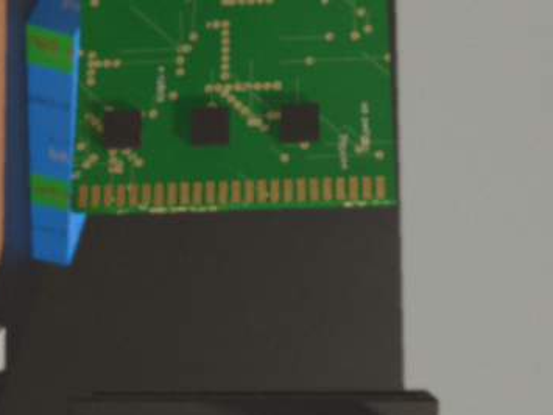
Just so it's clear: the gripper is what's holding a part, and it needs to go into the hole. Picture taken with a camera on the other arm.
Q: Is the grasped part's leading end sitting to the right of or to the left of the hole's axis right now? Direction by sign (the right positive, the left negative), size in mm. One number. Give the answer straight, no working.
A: -4
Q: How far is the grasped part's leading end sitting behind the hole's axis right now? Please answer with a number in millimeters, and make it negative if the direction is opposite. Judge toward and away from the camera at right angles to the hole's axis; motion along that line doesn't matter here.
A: 3
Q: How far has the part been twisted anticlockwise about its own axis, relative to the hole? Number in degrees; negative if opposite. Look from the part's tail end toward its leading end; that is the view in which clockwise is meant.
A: -4
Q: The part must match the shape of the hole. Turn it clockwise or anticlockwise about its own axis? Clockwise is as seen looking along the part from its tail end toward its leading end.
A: Anticlockwise
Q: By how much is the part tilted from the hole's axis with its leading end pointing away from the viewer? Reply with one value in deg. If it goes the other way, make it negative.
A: -21
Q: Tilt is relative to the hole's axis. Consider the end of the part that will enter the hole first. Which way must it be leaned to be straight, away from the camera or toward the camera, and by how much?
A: Away from the camera, 21°
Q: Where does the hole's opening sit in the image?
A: (253, 393)
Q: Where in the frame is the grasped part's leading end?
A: (230, 207)
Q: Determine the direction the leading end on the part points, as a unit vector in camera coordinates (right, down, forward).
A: [0.00, 0.98, -0.20]
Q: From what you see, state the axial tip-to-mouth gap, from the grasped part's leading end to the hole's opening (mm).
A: 29 mm
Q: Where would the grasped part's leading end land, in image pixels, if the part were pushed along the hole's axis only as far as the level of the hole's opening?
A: (231, 390)
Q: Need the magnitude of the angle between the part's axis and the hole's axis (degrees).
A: 21°
